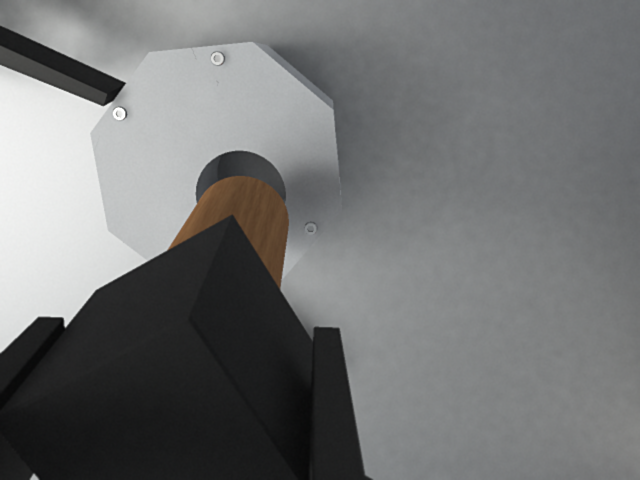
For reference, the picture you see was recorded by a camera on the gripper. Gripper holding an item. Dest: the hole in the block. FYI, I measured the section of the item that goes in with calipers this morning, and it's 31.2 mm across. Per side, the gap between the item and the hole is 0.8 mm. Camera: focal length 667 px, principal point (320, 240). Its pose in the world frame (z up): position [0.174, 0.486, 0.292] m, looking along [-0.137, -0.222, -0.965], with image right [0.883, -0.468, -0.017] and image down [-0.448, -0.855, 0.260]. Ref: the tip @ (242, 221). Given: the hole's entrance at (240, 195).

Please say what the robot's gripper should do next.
Swing the item's rear end 3 degrees toward the top of the picture, pivoting on its tip. Shift the item 3 mm left and 4 mm toward the top of the picture. Then guide it straight in.

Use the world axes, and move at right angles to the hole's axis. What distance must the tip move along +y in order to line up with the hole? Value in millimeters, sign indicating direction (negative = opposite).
5

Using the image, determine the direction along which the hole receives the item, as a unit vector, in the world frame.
[0.00, 0.00, -1.00]

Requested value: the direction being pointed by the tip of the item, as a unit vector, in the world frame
[0.01, 0.06, -1.00]

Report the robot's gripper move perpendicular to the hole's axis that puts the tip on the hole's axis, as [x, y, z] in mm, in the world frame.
[-0.7, 5.4, 0.0]

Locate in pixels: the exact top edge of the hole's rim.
(239, 150)

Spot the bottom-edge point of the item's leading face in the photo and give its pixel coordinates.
(243, 265)

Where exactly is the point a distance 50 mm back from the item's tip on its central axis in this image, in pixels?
(221, 277)

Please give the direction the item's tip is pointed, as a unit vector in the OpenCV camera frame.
[0.00, -0.32, 0.95]

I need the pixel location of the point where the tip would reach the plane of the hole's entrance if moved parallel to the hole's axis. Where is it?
(249, 207)

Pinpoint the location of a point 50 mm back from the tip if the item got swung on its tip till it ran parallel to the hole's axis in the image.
(216, 266)
